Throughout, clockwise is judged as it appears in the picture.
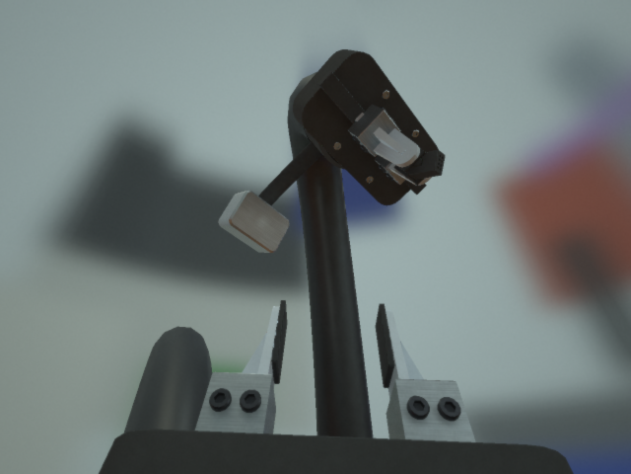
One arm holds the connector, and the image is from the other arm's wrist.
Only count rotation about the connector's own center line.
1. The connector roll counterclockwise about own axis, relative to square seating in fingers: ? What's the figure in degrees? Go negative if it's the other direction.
+14
